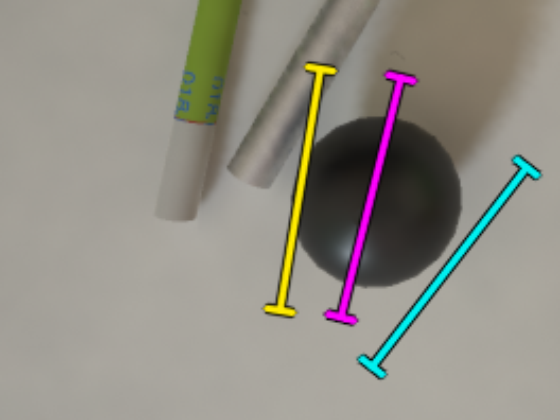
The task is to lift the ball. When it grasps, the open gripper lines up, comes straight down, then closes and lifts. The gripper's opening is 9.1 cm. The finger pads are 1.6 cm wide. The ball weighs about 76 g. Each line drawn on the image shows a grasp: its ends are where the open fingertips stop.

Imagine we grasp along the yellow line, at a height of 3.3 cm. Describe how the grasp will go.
It slips out as the fingers close.
